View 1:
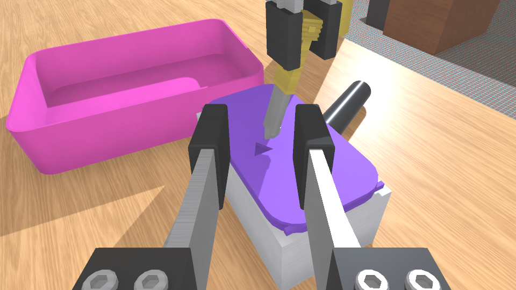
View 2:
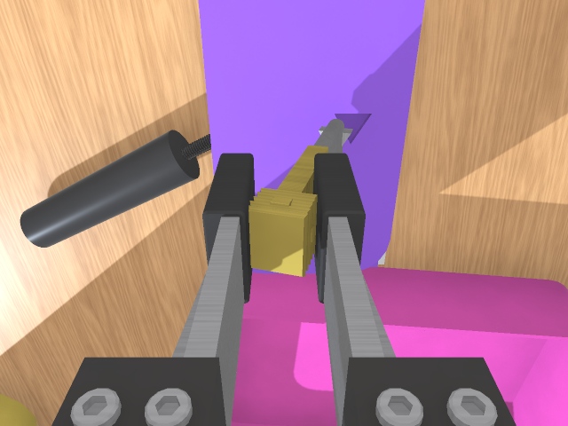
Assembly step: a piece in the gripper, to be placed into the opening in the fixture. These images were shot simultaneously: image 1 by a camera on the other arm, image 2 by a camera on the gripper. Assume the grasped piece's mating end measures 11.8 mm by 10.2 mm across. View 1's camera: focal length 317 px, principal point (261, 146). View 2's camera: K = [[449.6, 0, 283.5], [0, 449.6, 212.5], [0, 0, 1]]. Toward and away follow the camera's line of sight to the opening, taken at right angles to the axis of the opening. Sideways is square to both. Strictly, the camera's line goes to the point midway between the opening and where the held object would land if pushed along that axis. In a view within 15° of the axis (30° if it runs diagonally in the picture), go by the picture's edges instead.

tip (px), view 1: (268, 137)
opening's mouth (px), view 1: (261, 148)
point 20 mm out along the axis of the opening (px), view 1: (260, 126)
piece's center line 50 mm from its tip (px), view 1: (288, 70)
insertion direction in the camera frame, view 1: [0.04, 0.74, 0.67]
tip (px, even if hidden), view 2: (338, 133)
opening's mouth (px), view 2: (352, 124)
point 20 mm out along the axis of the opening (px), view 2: (359, 143)
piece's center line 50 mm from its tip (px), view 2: (308, 185)
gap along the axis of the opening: 7.5 mm
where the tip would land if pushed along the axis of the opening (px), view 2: (336, 126)
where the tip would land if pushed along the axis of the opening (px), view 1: (268, 145)
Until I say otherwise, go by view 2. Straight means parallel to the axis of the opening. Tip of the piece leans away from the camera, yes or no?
Yes
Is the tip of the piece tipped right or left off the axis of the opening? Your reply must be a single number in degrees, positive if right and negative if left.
14
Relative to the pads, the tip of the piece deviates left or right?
right
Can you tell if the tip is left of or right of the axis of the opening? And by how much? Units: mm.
left, 6.0 mm
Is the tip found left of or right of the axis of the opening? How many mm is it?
left, 6.0 mm
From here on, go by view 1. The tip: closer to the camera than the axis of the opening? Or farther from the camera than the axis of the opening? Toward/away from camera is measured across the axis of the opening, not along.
farther
